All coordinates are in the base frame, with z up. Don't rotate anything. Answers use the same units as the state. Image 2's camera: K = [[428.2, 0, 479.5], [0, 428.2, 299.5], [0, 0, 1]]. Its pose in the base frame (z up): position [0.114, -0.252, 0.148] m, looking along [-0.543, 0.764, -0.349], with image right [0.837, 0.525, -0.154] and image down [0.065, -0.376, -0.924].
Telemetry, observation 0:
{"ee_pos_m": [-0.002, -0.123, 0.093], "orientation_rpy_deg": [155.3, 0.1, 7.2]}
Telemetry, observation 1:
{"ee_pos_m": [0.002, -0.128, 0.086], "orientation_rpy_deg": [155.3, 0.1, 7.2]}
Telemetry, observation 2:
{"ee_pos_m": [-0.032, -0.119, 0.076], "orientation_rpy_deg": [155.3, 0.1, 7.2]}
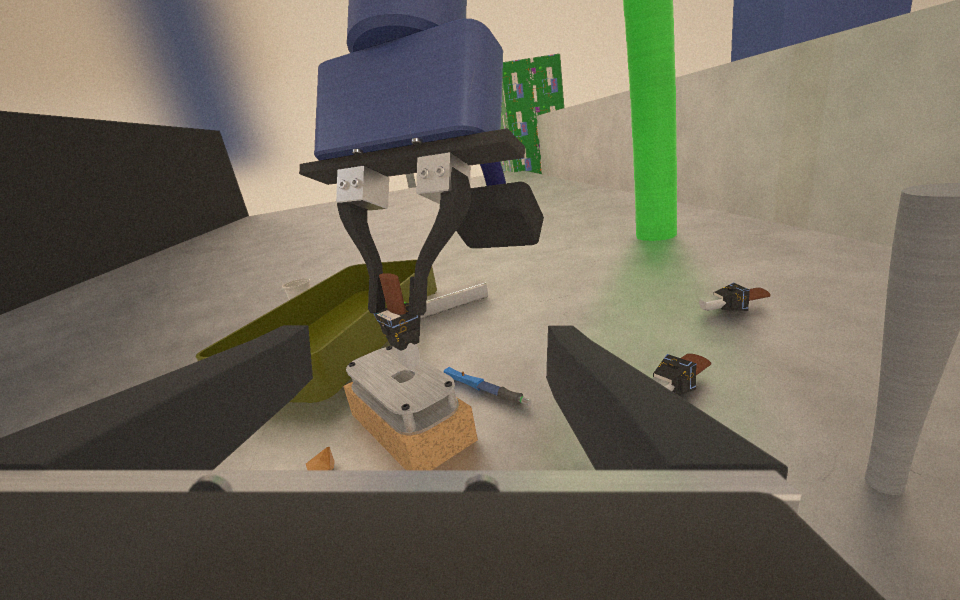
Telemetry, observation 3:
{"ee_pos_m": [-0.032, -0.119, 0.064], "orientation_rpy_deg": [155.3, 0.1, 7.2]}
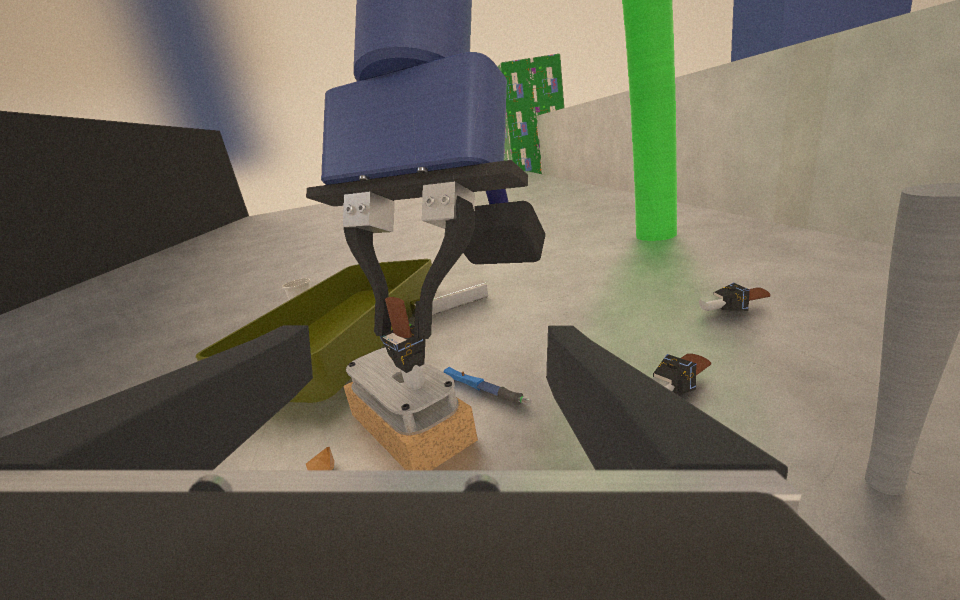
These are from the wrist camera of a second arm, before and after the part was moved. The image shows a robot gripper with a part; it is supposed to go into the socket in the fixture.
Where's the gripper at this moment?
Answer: [-0.032, -0.119, 0.064]

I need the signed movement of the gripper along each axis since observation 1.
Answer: [-0.034, 0.009, -0.022]
